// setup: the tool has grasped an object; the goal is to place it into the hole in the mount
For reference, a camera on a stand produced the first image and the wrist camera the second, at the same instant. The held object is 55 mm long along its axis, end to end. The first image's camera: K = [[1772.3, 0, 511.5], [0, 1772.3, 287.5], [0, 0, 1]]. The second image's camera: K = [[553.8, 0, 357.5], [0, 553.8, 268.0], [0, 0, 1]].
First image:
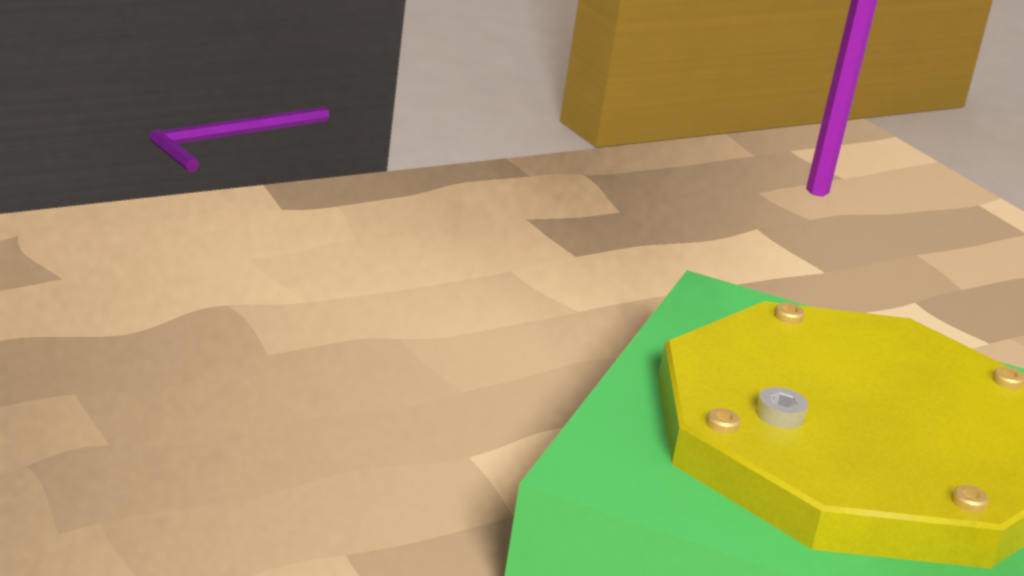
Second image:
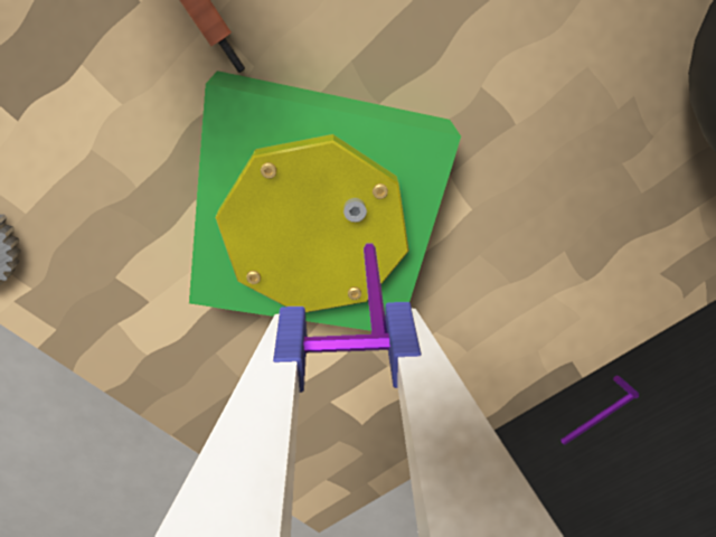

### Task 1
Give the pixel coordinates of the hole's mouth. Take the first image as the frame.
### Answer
(783, 399)

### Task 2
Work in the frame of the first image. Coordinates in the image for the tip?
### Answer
(817, 192)

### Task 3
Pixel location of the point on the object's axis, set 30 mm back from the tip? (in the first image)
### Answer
(857, 26)

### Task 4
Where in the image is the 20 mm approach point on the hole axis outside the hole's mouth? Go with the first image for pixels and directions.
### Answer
(806, 304)

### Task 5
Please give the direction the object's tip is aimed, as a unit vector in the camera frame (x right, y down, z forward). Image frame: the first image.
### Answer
[-0.13, 0.86, 0.49]

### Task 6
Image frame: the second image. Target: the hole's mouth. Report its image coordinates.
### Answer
(355, 211)

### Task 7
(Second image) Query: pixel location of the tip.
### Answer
(369, 247)

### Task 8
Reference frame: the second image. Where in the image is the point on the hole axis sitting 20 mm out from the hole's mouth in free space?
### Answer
(357, 234)

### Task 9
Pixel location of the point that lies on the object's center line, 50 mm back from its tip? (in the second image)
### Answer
(379, 334)

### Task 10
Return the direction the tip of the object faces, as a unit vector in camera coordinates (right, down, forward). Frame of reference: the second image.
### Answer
[-0.03, -0.47, 0.88]

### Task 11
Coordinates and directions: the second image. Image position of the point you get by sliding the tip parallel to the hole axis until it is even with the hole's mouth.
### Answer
(362, 195)

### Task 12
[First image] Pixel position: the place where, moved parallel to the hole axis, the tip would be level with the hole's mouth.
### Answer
(765, 415)

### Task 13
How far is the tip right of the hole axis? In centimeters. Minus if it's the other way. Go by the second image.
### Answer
0.38

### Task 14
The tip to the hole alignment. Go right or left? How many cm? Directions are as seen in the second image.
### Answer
left, 0.38 cm

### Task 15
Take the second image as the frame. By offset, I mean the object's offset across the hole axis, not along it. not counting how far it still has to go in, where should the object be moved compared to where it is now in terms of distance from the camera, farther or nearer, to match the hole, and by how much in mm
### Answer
farther, 6.9 mm

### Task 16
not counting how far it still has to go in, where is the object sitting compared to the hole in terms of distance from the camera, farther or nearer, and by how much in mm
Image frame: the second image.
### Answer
nearer, 6.9 mm

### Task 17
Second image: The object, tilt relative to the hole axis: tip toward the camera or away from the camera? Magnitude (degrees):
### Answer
away, 3 degrees

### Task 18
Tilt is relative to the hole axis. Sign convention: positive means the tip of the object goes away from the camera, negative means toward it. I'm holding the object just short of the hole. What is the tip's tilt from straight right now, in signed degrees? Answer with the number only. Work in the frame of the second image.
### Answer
3

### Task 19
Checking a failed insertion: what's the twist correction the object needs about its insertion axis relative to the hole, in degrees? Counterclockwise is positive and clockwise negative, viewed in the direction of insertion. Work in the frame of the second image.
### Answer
-13°
